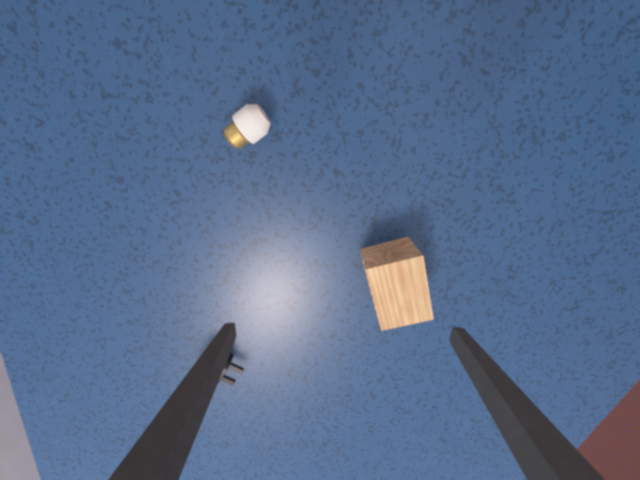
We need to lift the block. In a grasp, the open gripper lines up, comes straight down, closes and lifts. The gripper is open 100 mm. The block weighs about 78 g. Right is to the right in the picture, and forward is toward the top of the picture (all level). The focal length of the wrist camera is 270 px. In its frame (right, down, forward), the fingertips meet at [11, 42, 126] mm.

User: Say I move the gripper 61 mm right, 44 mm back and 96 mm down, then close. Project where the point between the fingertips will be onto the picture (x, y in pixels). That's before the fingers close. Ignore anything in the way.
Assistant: [406, 295]

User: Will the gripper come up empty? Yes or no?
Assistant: Yes
